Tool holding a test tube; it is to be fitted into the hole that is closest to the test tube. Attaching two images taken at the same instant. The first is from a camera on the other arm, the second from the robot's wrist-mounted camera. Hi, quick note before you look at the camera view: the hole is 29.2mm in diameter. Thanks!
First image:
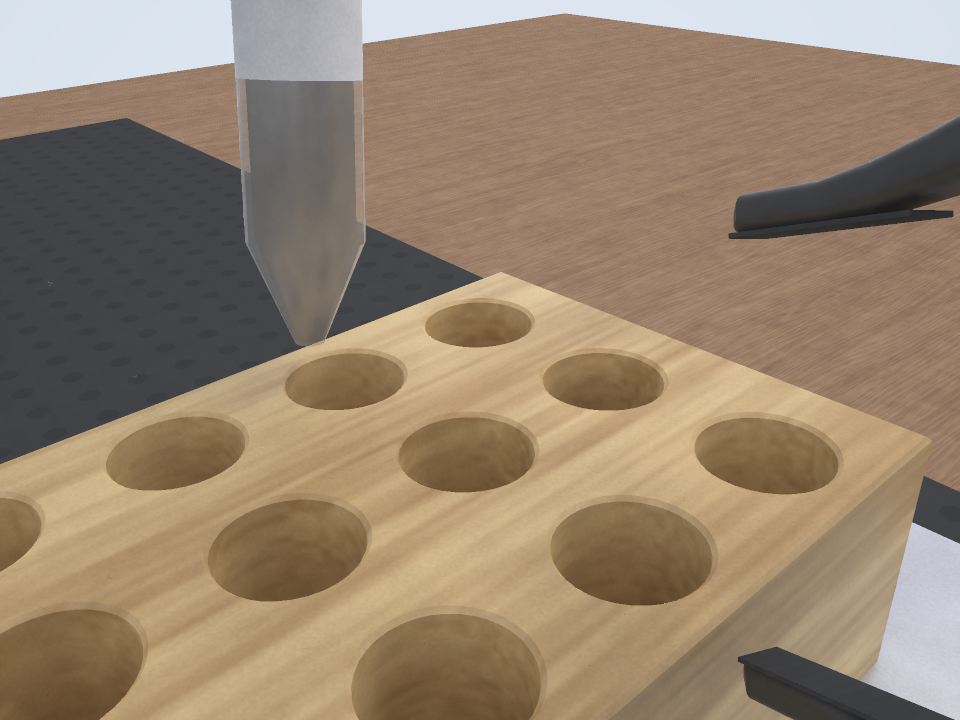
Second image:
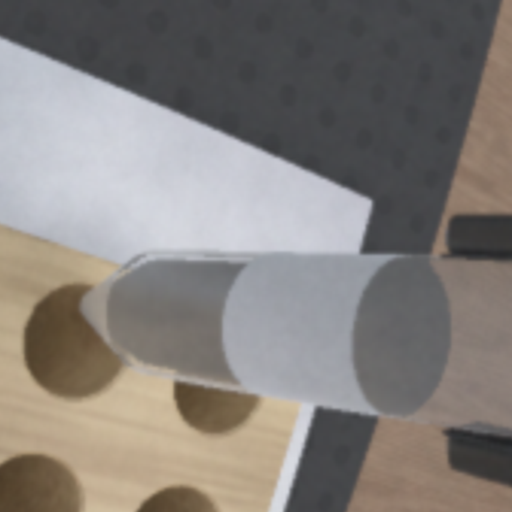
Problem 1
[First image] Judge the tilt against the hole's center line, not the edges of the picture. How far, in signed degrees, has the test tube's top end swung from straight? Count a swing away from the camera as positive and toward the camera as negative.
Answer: +9°

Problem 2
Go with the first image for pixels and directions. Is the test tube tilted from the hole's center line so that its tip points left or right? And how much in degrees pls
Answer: Left, 4°

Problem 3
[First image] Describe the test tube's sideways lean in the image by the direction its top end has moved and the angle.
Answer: Right, 4°

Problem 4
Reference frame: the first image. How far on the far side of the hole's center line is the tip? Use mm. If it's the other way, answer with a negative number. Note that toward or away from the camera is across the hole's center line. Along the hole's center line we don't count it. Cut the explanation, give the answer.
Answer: 6.6

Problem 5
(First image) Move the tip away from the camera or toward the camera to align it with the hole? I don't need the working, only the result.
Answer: Toward

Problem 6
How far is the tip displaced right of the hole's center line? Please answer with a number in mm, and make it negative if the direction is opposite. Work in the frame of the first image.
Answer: -7.4

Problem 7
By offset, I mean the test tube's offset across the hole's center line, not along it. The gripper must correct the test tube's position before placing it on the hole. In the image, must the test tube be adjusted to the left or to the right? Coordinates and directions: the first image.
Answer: To the right
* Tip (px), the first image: (309, 342)
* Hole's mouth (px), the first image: (344, 377)
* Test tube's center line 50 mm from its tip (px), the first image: (302, 133)
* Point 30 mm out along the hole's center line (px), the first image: (332, 263)
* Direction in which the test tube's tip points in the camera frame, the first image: [-0.02, 0.95, 0.32]
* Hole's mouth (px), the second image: (78, 342)
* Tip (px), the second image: (92, 305)
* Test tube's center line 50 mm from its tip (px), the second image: (234, 320)
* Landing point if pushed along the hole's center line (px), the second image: (80, 302)
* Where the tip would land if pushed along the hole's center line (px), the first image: (313, 368)
